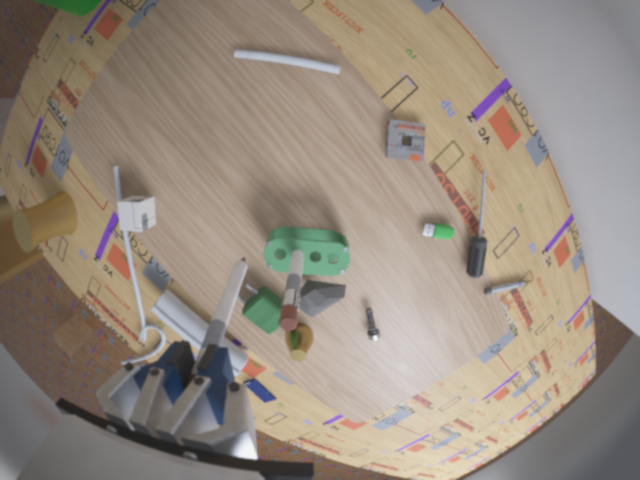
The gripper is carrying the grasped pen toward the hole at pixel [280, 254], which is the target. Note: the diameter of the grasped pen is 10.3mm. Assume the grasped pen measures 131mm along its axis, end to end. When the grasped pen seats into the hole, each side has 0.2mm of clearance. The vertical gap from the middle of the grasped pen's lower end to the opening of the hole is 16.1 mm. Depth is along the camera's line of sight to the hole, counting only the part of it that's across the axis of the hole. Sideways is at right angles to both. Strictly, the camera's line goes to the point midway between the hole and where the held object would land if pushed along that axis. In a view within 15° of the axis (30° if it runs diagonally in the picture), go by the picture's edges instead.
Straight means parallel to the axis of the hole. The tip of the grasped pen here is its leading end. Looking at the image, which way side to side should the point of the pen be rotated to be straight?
Right
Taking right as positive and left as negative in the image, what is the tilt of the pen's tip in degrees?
-4.3°
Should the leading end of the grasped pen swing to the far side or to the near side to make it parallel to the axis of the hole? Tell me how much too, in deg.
Far side, 6.9 degrees
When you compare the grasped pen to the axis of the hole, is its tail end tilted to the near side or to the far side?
Far side
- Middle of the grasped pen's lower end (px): (244, 257)
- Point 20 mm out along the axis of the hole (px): (277, 263)
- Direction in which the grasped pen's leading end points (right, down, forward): [-0.03, -0.46, 0.89]
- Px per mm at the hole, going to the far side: 1.0
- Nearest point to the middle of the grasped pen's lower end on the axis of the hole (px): (277, 261)
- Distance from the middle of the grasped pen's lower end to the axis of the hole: 28.3 mm
